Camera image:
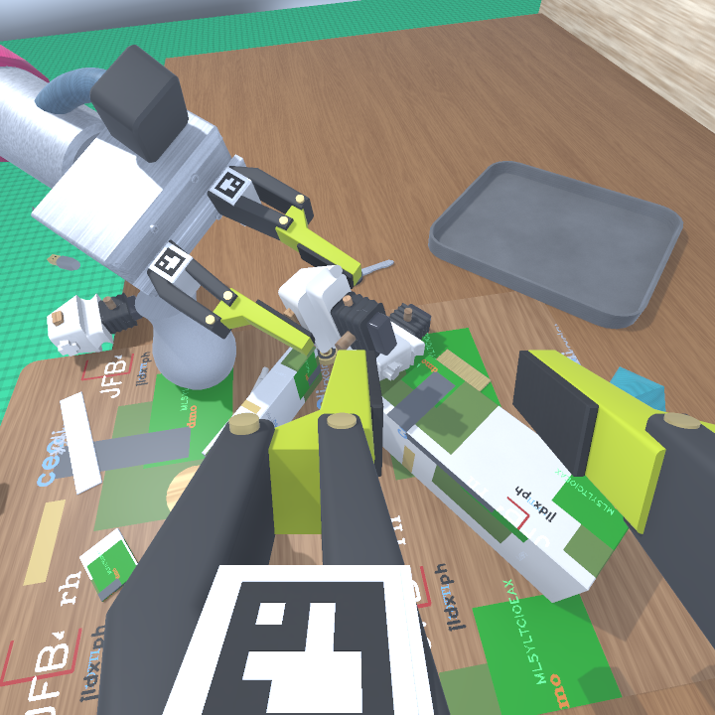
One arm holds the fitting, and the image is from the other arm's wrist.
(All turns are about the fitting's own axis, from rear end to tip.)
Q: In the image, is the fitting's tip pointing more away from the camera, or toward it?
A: Toward
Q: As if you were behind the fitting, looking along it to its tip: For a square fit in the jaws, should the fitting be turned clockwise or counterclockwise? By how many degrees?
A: Clockwise, 14.3 degrees
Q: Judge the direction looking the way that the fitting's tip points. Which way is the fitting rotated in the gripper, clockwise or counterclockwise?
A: Counterclockwise
